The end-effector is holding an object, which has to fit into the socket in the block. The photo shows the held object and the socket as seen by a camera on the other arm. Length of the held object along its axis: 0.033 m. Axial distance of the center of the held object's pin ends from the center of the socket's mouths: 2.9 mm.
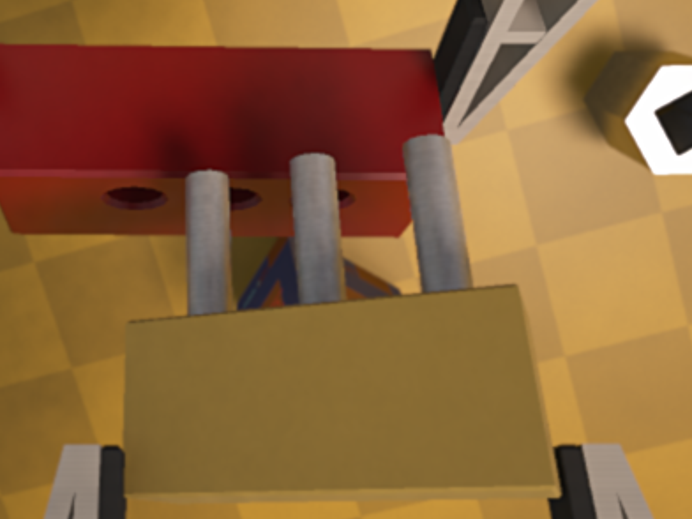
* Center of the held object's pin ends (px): (311, 162)
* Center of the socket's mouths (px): (228, 199)
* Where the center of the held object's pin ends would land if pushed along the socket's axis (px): (309, 137)
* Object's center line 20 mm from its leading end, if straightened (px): (326, 354)
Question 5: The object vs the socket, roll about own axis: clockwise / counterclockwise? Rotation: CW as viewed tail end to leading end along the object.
Counterclockwise
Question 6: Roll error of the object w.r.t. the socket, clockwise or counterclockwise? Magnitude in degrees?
24.6 deg counterclockwise
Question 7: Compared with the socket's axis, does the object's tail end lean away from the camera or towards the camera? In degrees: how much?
0.0 deg
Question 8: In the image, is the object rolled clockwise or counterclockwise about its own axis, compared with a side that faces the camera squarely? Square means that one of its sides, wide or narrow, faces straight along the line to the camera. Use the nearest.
Counterclockwise
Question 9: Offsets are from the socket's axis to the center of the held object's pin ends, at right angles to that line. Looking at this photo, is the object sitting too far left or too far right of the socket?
It's sitting too far right.
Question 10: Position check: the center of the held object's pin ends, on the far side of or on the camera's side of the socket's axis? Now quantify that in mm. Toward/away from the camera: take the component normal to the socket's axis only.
18.4 mm to the camera's side
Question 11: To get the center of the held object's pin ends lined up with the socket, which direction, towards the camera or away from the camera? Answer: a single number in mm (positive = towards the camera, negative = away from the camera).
-18.4
